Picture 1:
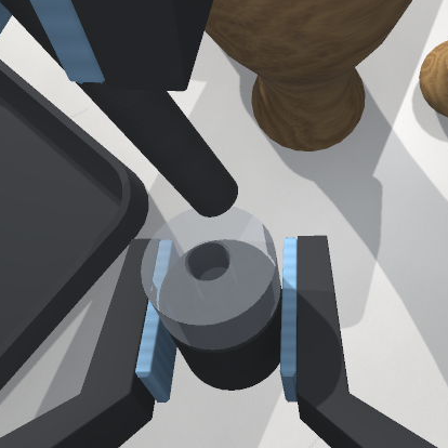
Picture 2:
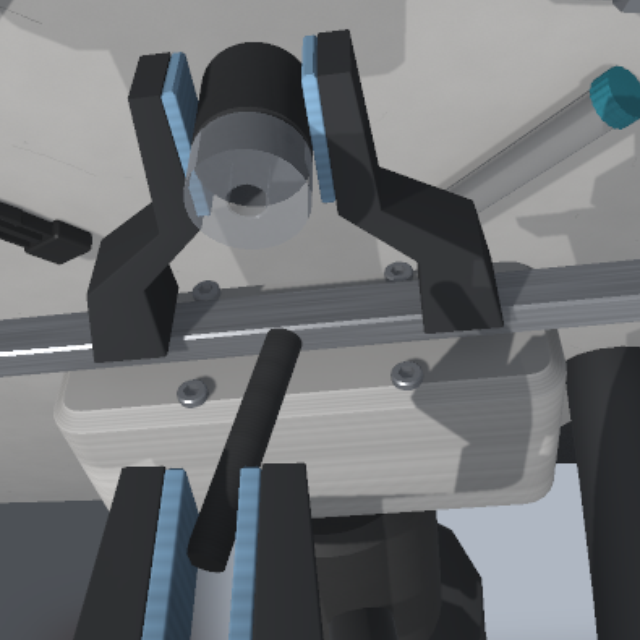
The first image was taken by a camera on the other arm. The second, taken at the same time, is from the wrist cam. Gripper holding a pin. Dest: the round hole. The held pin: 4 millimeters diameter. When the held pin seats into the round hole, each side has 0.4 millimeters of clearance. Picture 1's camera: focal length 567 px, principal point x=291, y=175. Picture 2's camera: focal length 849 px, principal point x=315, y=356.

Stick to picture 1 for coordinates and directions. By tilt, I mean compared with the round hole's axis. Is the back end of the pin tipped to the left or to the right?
left

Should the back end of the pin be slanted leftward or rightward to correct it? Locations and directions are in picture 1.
It should be slanted rightward.

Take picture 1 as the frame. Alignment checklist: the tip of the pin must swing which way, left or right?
left

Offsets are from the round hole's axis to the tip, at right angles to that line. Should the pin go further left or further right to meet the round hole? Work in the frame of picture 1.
left

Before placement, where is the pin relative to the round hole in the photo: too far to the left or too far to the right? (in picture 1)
It's too far to the right.

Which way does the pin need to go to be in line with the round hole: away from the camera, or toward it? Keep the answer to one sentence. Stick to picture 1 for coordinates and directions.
It needs to go away from the camera.

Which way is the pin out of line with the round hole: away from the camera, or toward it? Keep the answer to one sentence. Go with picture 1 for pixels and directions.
It is out of line toward the camera.
